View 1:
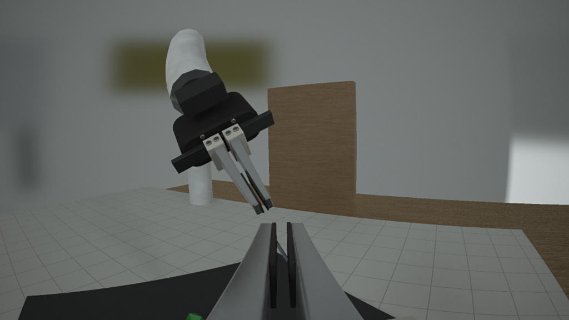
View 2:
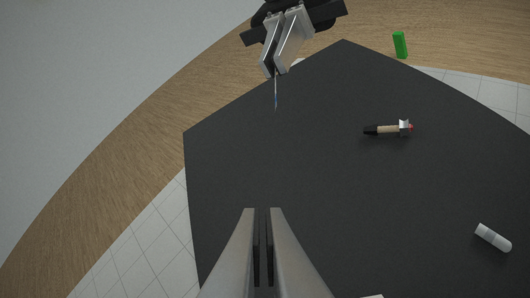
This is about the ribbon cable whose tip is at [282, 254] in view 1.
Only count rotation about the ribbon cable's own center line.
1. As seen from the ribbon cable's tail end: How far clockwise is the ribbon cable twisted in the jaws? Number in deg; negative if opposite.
-30
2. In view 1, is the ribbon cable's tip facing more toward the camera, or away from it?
Away
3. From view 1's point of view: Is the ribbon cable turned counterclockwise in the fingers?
Yes
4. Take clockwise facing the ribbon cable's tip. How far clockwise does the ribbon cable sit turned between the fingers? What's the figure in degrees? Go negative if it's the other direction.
30
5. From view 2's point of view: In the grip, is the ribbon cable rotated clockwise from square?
Yes
